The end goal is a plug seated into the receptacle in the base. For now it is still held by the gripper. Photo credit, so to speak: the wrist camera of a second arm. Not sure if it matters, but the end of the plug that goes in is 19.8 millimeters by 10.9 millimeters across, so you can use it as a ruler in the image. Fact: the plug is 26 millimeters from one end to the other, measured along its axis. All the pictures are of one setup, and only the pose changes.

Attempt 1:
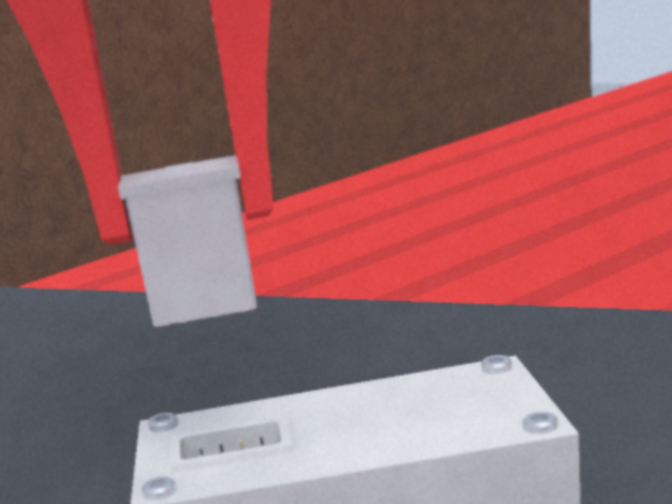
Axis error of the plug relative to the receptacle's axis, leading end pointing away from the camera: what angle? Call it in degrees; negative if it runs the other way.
0
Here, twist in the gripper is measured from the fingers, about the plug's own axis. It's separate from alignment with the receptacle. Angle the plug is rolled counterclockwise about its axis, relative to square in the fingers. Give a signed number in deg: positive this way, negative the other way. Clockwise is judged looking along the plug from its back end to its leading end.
0
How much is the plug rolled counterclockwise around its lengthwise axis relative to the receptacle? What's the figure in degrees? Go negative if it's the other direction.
0
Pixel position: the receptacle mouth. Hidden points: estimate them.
(229, 440)

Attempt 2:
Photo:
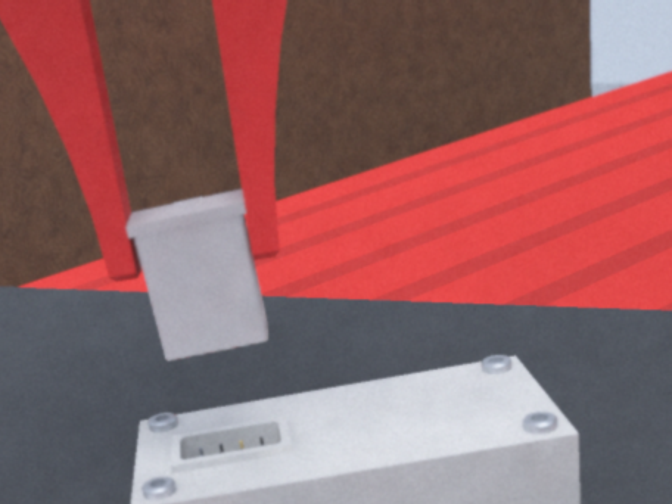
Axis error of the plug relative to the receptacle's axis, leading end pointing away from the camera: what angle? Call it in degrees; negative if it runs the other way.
0
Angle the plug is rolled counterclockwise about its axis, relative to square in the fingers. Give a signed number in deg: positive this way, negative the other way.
0
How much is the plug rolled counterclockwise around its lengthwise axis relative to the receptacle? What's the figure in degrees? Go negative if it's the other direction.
-3
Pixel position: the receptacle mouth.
(229, 440)

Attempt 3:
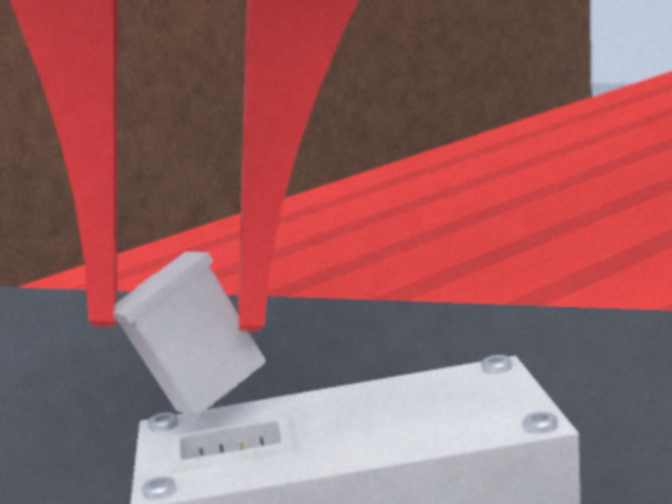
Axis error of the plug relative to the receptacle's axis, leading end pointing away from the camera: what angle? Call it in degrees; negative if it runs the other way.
1
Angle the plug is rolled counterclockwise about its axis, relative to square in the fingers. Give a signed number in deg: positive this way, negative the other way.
28
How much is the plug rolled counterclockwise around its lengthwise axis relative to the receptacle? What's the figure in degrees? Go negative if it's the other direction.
27
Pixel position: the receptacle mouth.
(229, 440)
